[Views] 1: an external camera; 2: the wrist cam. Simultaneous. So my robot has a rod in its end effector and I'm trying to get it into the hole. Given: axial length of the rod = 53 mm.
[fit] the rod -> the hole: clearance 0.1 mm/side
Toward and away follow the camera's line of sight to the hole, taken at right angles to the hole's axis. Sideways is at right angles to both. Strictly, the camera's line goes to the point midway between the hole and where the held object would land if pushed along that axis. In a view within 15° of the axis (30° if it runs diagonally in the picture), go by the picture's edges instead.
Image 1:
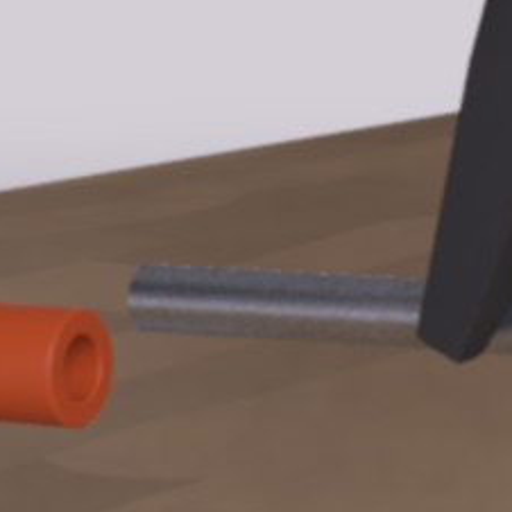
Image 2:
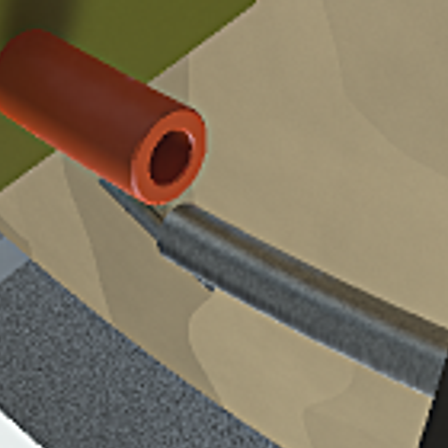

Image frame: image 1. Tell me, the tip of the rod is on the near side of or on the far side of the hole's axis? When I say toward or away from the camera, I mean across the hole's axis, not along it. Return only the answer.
Near side
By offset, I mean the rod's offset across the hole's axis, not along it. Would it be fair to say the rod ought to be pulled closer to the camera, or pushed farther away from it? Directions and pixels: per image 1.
pushed
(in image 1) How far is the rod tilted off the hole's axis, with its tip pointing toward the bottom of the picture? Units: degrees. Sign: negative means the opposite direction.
0.0
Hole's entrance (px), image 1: (82, 368)
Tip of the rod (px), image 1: (145, 298)
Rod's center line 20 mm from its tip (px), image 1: (305, 307)
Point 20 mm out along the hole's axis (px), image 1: (236, 380)
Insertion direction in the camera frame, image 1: [-0.84, -0.08, 0.53]
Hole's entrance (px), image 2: (172, 157)
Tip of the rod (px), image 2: (179, 231)
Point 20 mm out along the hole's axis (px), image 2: (297, 222)
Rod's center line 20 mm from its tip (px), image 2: (316, 305)
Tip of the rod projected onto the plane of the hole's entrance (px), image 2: (125, 199)
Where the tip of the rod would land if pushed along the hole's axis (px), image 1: (76, 294)
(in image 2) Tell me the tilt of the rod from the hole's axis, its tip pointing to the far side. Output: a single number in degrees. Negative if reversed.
0.0
